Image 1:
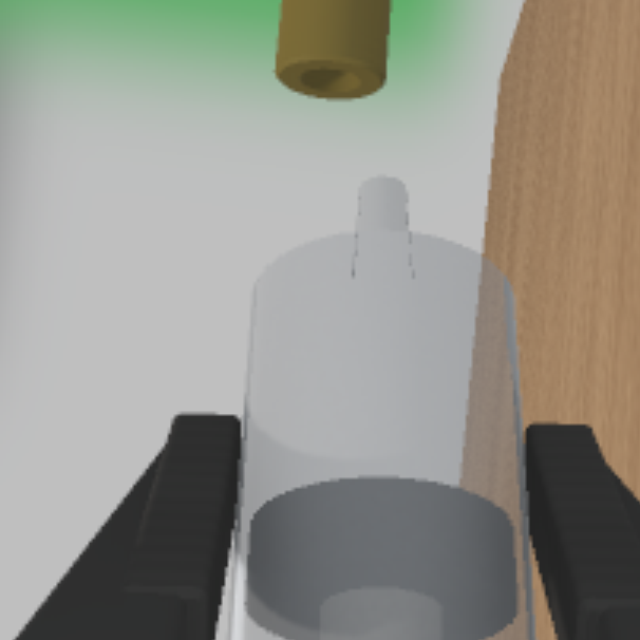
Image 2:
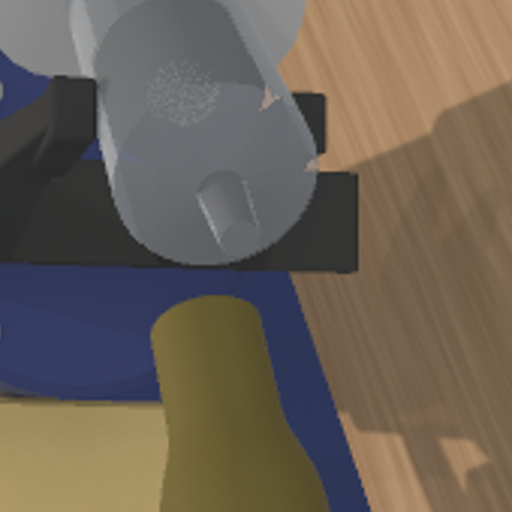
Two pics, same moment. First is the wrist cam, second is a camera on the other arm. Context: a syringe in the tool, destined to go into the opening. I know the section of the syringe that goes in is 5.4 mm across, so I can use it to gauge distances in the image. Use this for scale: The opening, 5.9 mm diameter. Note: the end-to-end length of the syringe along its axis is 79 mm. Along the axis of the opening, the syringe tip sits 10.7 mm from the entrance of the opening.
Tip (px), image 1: [382, 190]
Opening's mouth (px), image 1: [329, 80]
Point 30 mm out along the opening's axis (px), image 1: [303, 393]
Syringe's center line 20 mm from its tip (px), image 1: [382, 381]
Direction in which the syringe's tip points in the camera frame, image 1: [0.02, -0.80, 0.60]
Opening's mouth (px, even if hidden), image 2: [205, 324]
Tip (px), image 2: [240, 239]
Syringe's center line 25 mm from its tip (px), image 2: [196, 125]
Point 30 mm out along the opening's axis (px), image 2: [158, 96]
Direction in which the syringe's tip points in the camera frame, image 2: [0.20, 0.59, -0.78]
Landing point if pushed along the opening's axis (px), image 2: [260, 326]
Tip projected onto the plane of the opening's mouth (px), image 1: [390, 83]
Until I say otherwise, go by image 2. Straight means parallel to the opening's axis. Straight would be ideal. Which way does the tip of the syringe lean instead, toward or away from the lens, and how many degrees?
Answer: Toward the lens, 19°
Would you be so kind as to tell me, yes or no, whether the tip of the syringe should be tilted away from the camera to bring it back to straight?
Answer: Yes
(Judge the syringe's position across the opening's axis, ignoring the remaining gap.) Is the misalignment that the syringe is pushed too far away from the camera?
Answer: Yes
